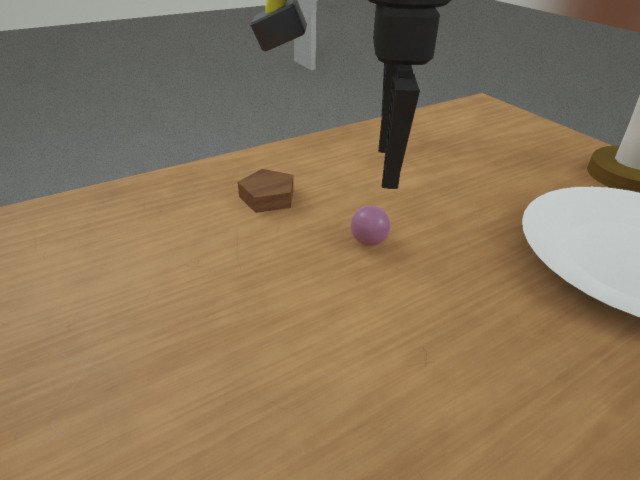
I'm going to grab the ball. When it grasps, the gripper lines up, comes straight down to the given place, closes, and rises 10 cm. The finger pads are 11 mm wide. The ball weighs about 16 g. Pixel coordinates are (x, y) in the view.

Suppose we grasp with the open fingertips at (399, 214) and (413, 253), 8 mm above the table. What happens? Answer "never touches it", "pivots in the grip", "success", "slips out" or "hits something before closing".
never touches it
